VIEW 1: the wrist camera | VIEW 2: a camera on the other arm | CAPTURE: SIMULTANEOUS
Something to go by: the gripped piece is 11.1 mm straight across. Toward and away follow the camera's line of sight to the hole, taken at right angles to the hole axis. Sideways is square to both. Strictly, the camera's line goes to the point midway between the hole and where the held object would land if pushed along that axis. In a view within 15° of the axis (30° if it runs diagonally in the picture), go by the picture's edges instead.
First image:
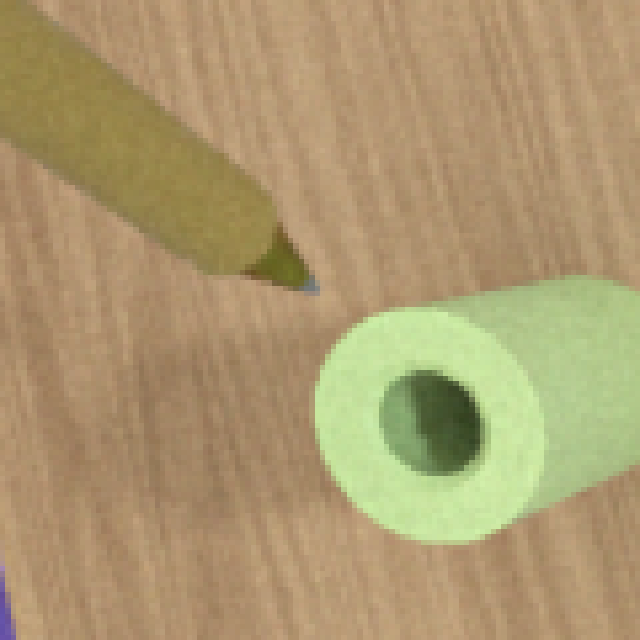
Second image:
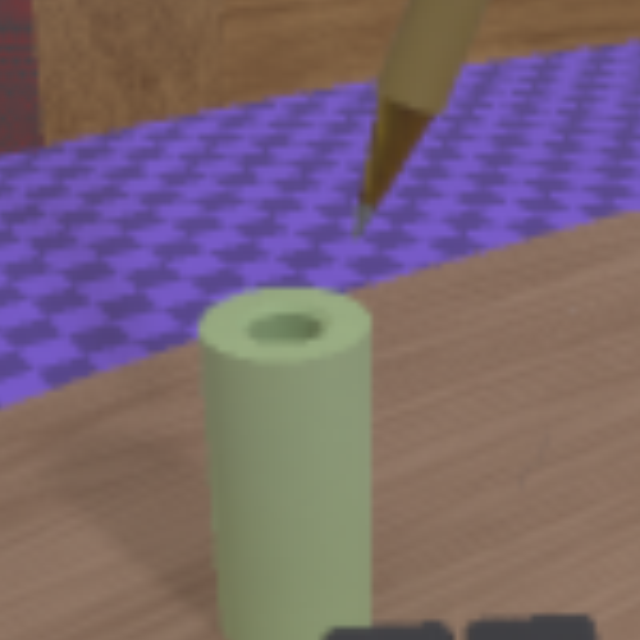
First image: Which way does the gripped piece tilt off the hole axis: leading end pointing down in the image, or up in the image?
down

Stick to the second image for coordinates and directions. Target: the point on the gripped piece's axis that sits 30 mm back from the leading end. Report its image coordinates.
x=426, y=57

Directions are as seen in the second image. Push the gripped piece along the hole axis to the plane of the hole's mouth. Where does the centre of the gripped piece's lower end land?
x=355, y=283

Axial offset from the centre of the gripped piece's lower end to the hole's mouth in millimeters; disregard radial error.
7.6 mm

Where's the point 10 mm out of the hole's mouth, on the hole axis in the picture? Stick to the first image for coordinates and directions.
x=387, y=436

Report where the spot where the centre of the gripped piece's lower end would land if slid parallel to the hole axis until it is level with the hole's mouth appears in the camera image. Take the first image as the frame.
x=345, y=285

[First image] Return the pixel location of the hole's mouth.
x=425, y=424

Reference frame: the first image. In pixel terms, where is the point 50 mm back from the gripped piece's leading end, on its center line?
x=95, y=129

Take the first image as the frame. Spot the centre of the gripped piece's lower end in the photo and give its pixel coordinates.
x=316, y=290

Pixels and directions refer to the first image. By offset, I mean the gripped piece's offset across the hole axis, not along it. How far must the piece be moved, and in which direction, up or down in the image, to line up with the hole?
16.6 mm down

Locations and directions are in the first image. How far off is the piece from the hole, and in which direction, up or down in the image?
16.6 mm up

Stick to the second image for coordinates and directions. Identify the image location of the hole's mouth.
x=285, y=322

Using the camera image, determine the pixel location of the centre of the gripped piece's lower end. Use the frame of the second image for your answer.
x=355, y=238

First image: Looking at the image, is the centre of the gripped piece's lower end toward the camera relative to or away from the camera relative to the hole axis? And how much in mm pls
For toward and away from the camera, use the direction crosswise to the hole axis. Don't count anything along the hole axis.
away, 3.8 mm

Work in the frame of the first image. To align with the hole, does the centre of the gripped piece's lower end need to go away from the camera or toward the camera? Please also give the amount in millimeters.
toward, 3.8 mm

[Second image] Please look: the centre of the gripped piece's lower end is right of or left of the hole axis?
right

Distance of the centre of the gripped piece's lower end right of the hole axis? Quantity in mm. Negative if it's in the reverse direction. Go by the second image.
10.7
